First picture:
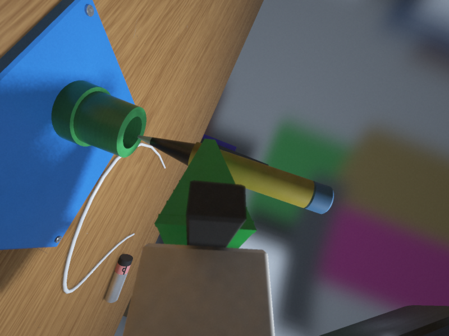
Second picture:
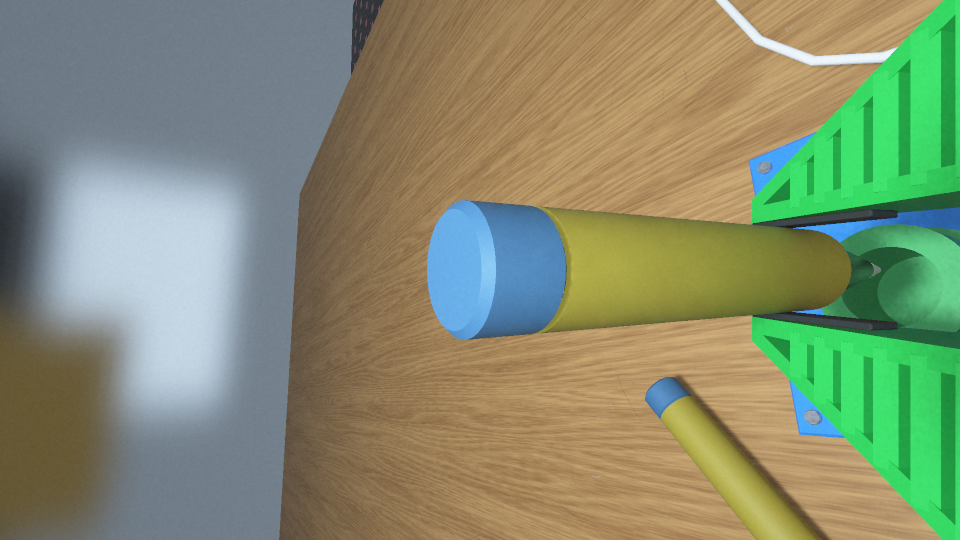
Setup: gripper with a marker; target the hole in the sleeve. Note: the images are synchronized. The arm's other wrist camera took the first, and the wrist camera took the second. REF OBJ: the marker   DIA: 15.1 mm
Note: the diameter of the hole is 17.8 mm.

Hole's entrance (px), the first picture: x=133, y=132
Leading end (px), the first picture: x=138, y=136
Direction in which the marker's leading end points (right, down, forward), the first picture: [-0.95, -0.32, 0.05]
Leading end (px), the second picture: x=876, y=269
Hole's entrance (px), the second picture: x=887, y=287
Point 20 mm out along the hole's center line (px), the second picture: x=844, y=280
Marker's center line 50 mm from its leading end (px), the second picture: x=746, y=269
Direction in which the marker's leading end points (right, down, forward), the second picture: [0.87, 0.00, 0.50]
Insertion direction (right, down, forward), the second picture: [0.87, 0.09, 0.49]
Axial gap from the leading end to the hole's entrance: 2 mm
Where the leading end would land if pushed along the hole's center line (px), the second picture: x=880, y=270
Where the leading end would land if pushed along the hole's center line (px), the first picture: x=135, y=135
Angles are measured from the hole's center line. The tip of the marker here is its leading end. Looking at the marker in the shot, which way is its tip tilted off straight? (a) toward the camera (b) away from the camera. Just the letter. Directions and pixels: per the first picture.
b
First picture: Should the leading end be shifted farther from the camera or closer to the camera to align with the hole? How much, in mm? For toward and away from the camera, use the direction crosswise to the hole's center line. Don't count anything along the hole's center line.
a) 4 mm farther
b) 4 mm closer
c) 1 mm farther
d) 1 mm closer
b
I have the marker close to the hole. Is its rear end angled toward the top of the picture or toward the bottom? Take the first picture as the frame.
Top
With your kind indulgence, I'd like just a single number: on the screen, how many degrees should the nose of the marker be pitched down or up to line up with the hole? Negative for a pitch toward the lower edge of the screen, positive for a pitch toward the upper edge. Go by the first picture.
+3°
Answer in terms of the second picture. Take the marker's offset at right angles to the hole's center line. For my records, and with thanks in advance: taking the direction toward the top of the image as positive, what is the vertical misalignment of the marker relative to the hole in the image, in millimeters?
+3 mm
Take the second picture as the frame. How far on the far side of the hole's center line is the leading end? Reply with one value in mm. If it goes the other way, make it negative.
2
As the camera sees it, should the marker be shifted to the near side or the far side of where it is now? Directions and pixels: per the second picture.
the near side
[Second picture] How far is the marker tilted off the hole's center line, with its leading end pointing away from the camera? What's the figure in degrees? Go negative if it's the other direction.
1
